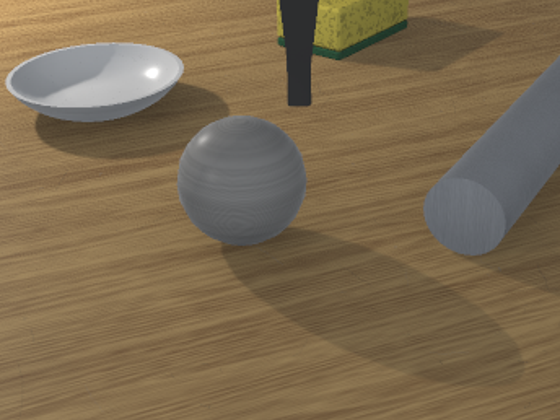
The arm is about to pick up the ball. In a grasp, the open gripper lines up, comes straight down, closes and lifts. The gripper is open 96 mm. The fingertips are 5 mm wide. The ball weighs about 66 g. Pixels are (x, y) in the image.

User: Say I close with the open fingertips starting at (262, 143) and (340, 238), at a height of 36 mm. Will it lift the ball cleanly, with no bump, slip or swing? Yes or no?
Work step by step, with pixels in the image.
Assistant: Way in: a finger hits the ball at (254, 132).
Answer: No
